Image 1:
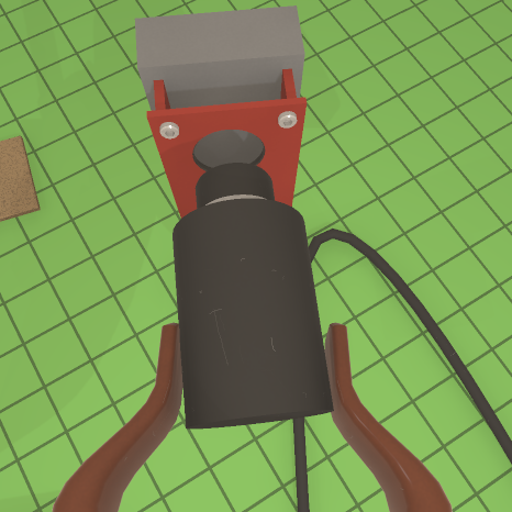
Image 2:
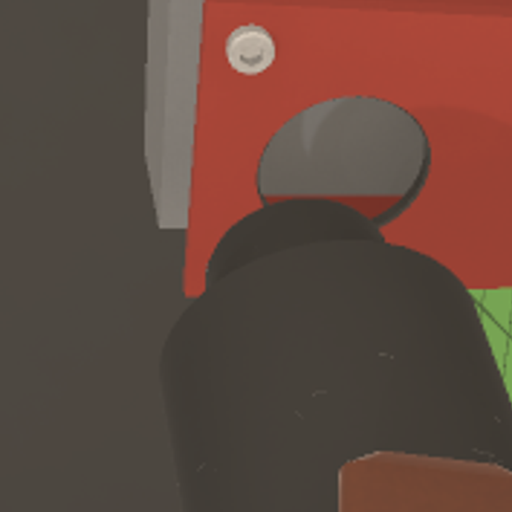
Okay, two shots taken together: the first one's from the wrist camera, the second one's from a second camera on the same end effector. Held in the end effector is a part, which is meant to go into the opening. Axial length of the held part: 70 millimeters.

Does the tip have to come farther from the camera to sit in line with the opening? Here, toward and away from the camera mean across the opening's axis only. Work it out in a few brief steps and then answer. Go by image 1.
Image 1: tip at (233, 185), opening at (229, 154)
Image 2: tip at (296, 267), opening at (344, 172)
Let g be the gap along the axis, d the offset away from image 1's camera, and s the offset to the right in image 1
s ≈ 0.4 mm
In image 1 it looks 8.8 mm out along the axis: 0.81 g + 0.58 d = 8.8
In image 2 it looks -9.4 mm across the axis (right is positive): 0.92 d + 0.39 s = -9.4
Solving: g = 18.3 mm, d = -10.4 mm
=> Yes
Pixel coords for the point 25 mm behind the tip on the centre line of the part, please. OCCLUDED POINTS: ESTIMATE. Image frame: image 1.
(242, 261)
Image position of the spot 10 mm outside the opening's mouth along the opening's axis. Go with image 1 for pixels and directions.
(232, 180)
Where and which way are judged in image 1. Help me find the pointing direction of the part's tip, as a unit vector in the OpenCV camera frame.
[-0.12, -0.96, 0.26]
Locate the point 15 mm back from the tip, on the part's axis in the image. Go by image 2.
(320, 356)
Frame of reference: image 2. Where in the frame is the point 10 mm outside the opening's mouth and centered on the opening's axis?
(360, 223)
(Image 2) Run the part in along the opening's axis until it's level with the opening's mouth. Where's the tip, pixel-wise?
(270, 170)
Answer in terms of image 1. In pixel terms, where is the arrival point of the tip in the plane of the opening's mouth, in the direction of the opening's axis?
(228, 133)
